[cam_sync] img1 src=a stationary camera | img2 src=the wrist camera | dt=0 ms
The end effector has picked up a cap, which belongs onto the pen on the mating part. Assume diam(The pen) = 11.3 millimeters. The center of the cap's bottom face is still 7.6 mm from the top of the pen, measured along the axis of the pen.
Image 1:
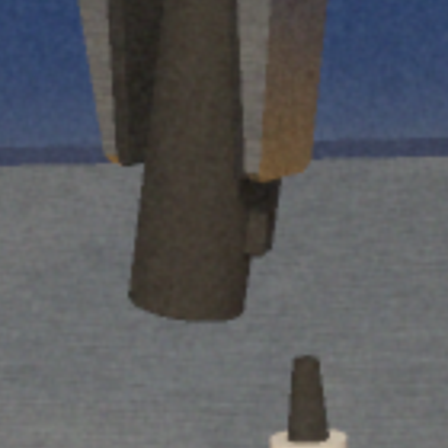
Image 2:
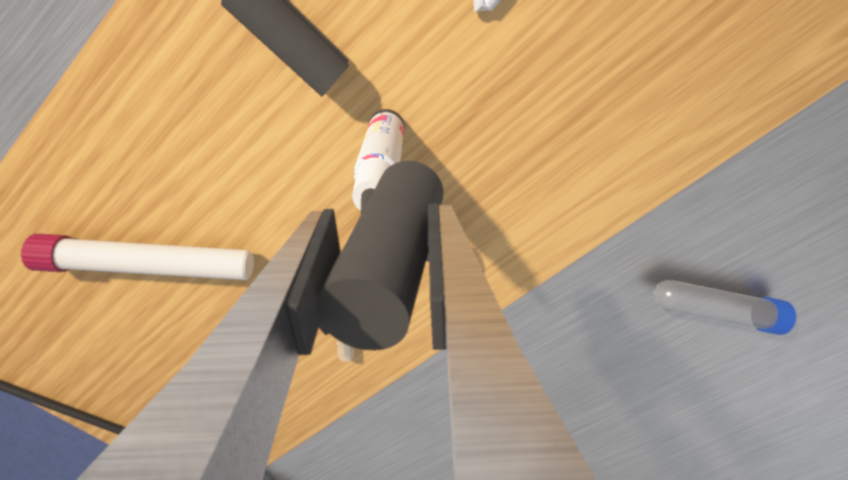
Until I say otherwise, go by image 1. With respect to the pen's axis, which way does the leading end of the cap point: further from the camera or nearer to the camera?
further

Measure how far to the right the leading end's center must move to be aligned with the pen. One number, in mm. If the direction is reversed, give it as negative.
+15.5

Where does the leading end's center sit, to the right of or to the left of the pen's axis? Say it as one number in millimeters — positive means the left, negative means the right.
+15.5

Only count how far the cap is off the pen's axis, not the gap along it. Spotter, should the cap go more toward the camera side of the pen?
Yes

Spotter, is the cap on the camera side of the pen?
No

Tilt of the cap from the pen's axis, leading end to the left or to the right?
left

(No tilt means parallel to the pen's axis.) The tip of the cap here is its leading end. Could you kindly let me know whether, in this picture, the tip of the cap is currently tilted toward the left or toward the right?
The tip is tilted toward the left.
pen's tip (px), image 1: (305, 358)
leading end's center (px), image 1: (185, 304)
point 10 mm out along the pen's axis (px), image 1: (303, 283)
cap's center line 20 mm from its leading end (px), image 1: (205, 155)
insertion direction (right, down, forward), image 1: [0.04, 0.94, 0.34]
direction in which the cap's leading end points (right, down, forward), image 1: [-0.12, 0.91, 0.40]
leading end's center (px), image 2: (411, 190)
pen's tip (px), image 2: (367, 215)
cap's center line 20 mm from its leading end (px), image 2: (392, 237)
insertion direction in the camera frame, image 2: [0.00, -0.50, 0.87]
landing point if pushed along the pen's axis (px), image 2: (411, 177)
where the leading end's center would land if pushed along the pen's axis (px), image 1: (188, 361)

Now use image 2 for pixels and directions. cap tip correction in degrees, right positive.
-8

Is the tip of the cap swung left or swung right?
It's swung right.
